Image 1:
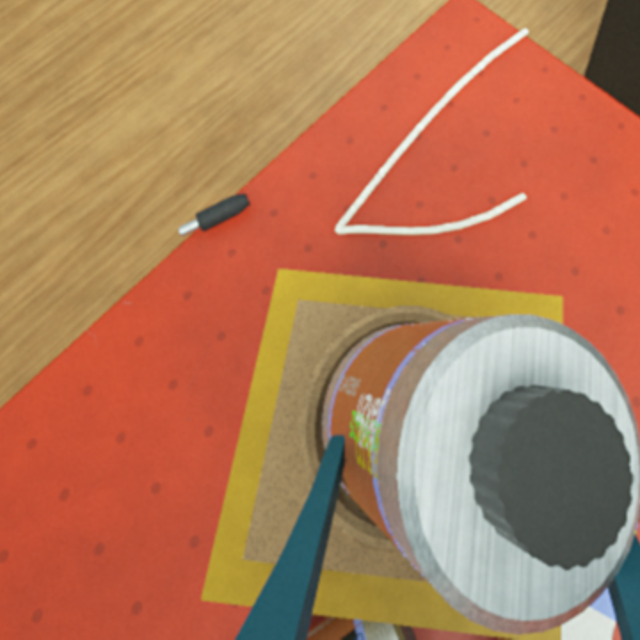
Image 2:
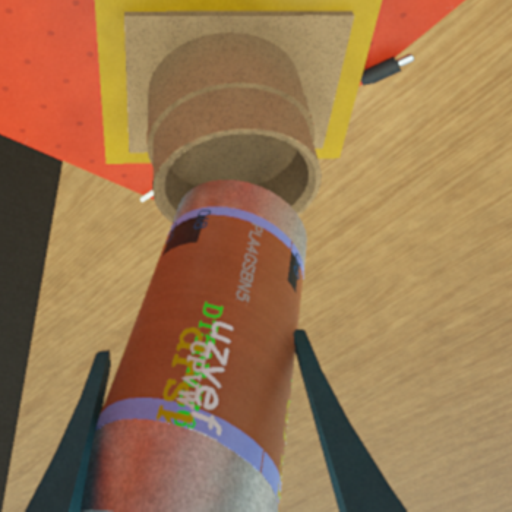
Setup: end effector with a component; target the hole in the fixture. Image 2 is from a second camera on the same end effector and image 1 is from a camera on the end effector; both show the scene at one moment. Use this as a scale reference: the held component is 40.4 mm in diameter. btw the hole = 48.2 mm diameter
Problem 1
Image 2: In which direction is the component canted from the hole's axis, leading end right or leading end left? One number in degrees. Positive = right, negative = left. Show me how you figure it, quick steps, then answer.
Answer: Leading end at (241, 225)
50 mm back along its center line: (200, 397)
If it were straight, that would be at (268, 418)
The difference has a component of 64.0 px left
At about 4.3 px/mm, that's 64.0 / 4.3 = 14.9 mm
Its back end leans asin(14.9 / 50) = 17° that way, so its leading end points right
Answer: 17

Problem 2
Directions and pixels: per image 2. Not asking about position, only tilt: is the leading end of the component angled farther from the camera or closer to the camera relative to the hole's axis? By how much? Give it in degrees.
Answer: Farther, 10 degrees
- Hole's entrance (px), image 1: (403, 417)
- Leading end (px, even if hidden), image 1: (401, 413)
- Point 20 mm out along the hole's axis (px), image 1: (398, 411)
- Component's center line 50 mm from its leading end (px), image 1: (464, 436)
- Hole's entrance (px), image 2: (237, 188)
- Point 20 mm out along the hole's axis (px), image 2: (245, 245)
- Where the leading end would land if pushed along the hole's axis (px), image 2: (236, 188)
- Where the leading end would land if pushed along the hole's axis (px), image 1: (405, 417)
